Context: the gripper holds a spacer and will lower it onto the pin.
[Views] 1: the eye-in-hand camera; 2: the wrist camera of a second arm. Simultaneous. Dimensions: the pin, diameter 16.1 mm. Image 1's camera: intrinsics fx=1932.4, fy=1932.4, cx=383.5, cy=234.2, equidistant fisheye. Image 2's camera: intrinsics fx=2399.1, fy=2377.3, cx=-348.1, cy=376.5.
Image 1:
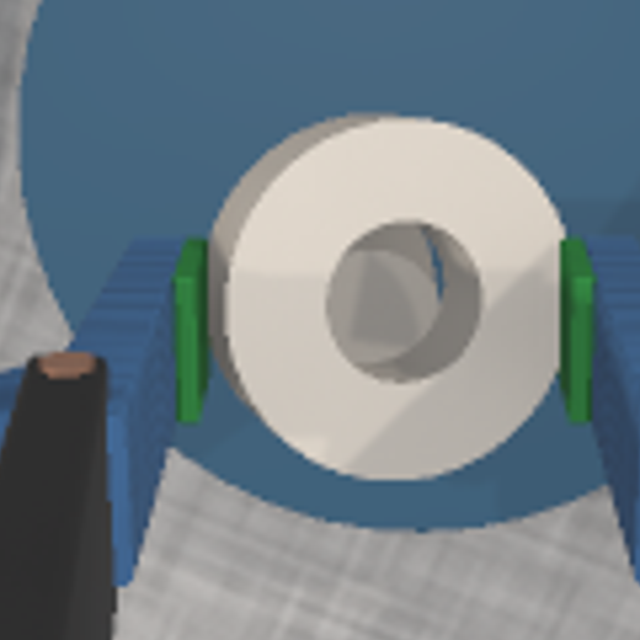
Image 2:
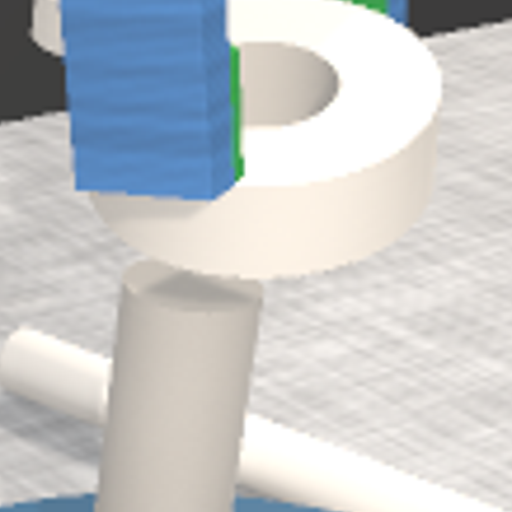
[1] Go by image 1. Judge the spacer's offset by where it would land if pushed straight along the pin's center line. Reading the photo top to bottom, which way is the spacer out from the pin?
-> Toward the top

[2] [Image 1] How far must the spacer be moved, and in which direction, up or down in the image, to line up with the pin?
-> 6 mm down

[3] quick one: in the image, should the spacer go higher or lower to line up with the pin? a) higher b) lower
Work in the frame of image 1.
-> b

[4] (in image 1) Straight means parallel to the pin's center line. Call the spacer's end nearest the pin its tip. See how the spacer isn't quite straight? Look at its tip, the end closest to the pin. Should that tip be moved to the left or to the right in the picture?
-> Right

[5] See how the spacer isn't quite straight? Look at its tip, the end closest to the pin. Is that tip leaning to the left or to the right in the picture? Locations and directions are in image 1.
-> Left

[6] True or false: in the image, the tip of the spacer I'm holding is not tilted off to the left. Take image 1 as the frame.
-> False
